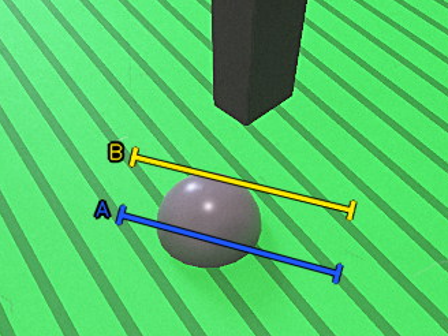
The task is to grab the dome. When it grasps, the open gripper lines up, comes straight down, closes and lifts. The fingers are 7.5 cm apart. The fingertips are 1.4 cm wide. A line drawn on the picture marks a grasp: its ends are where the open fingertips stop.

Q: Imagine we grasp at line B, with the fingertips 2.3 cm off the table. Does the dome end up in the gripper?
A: No
